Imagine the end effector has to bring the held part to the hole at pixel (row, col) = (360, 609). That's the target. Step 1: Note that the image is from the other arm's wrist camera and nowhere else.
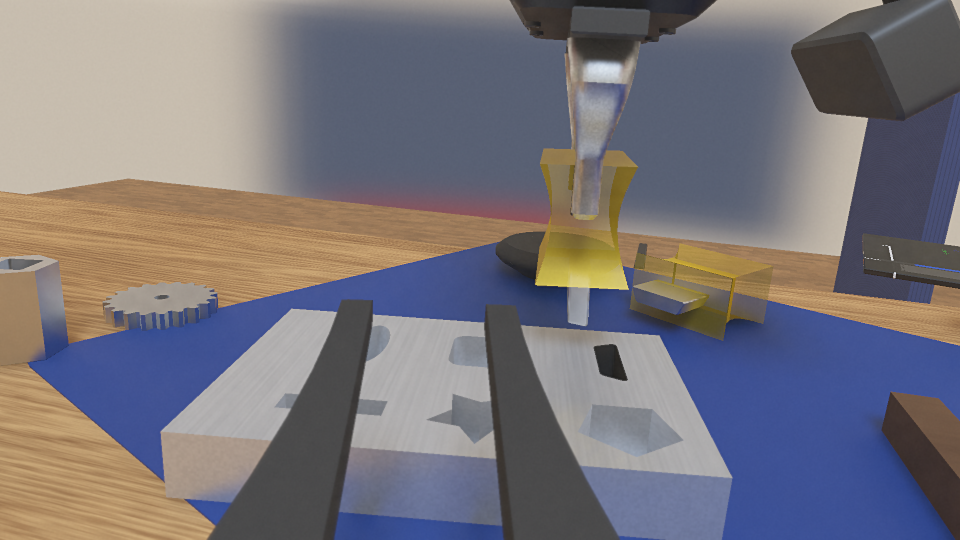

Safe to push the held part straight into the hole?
No. Tilt the held part's top 2° to the right, pivoting on its tip. Roll it 2° anticlockwise, as seen from its top. Move the held part 13 mm to the right and 19 mm nearer to the camera. Then push it straight in.
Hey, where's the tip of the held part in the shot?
[576, 312]
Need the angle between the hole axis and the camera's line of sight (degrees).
67
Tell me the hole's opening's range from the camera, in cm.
22.5 cm
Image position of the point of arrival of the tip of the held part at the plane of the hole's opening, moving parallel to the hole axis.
[574, 336]
